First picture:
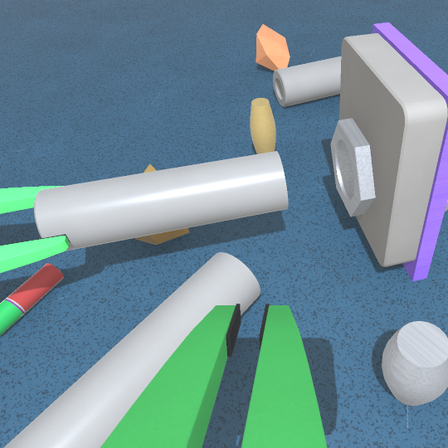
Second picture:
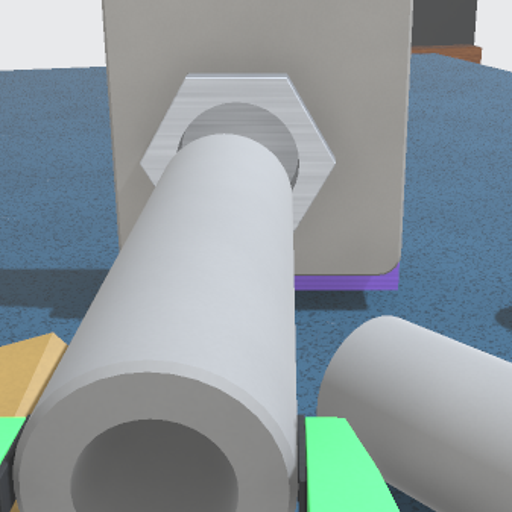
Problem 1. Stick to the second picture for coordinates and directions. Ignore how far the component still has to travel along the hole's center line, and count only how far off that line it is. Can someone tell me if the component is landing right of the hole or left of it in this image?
It's landing left of it.
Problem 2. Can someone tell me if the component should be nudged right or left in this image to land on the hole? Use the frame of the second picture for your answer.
It should be nudged right.
